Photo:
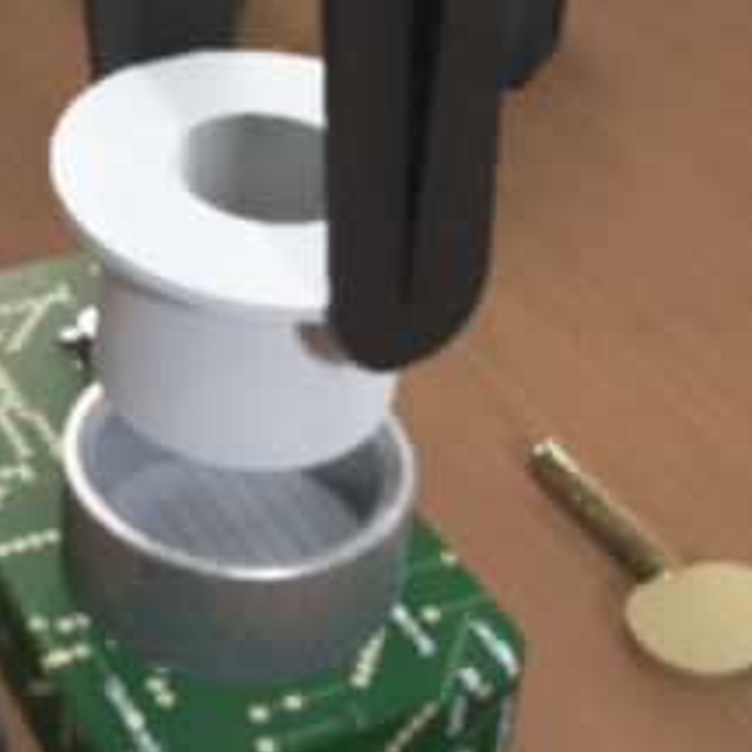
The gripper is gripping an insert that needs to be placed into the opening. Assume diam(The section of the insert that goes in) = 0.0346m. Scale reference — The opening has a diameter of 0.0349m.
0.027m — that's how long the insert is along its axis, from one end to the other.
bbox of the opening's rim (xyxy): [91, 360, 385, 551]
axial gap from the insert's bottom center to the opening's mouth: 14.3 mm
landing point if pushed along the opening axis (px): (233, 461)

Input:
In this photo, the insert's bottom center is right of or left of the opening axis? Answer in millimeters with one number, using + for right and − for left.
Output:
-0.4

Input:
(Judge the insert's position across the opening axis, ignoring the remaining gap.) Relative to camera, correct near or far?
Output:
Far
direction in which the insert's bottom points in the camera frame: [-0.06, 0.85, 0.53]
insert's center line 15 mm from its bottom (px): (256, 259)
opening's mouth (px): (238, 449)
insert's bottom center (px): (241, 363)

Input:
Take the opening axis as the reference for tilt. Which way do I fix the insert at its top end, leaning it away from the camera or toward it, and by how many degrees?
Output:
Away from the camera, 3.5°

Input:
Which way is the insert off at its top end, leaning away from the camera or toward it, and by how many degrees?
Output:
Toward the camera, 3.5°
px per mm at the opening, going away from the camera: 5.4
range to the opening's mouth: 23.3 cm

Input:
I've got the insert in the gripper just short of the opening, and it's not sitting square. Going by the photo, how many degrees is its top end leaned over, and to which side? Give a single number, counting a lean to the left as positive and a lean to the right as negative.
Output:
-2.6°

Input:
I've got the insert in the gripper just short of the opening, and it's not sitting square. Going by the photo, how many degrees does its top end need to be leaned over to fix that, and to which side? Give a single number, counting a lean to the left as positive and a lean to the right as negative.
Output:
2.6°
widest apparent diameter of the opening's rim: 295 px
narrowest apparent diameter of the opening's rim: 188 px
